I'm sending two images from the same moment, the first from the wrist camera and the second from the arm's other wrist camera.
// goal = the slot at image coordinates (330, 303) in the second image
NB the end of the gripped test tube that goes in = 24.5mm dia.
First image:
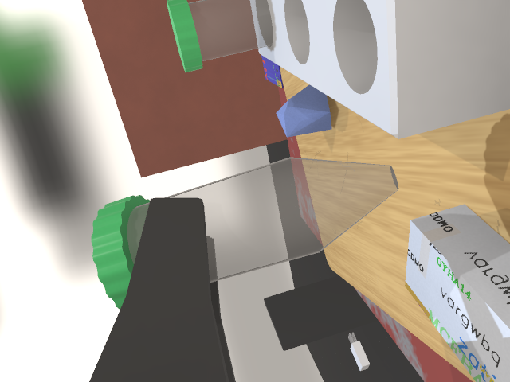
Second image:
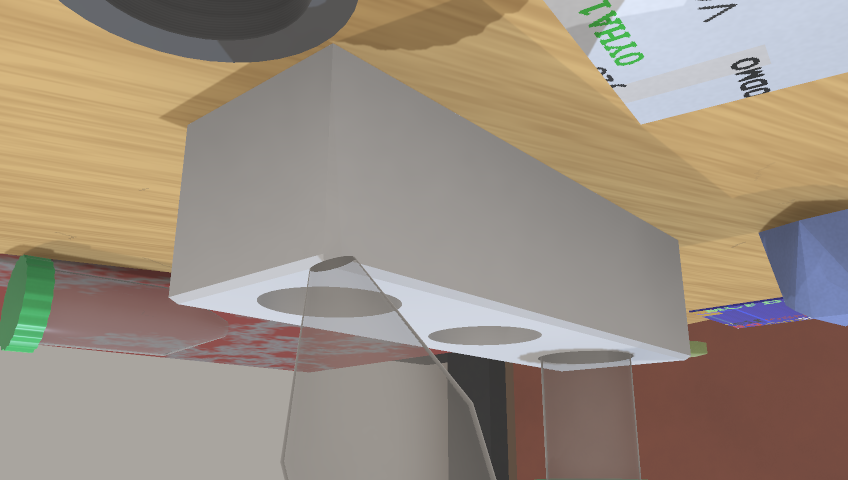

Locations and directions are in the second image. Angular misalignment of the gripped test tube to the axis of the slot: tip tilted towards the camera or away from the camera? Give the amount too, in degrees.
towards, 2°
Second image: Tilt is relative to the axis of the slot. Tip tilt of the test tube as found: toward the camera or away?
As found, the tip is tilted 2° toward the camera.
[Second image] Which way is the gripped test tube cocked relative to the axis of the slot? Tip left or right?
left
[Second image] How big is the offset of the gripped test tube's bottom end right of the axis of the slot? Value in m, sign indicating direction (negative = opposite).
0.0001
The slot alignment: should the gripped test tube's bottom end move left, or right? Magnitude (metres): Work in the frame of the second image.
left, 0.0001 m
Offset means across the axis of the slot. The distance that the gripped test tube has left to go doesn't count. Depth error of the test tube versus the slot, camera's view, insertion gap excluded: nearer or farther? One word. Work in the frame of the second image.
nearer
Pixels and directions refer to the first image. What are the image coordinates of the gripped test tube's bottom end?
[394, 177]
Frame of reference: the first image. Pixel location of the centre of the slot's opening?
[353, 43]
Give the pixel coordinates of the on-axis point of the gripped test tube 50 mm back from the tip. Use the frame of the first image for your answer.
[201, 235]
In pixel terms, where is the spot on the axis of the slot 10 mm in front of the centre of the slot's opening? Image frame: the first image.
[316, 52]
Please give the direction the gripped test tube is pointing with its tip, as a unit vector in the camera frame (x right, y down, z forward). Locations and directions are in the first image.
[0.94, -0.29, -0.18]
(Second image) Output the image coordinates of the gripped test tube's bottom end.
[332, 263]
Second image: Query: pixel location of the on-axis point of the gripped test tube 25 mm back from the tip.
[384, 455]
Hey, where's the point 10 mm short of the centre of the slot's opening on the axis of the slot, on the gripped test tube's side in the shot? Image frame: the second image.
[328, 359]
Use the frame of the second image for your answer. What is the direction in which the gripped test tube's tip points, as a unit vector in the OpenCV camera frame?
[-0.29, -0.94, 0.21]
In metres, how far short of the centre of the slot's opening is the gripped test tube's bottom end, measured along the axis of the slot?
0.0026 m
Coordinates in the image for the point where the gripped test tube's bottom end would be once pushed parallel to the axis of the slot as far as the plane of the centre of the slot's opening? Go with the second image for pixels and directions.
[333, 244]
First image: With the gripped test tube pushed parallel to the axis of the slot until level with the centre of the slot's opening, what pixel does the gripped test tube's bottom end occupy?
[404, 174]
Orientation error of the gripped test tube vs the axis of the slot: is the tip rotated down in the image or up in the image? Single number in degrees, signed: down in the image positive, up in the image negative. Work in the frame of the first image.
-4
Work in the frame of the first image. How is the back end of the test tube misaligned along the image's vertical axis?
Tilted down
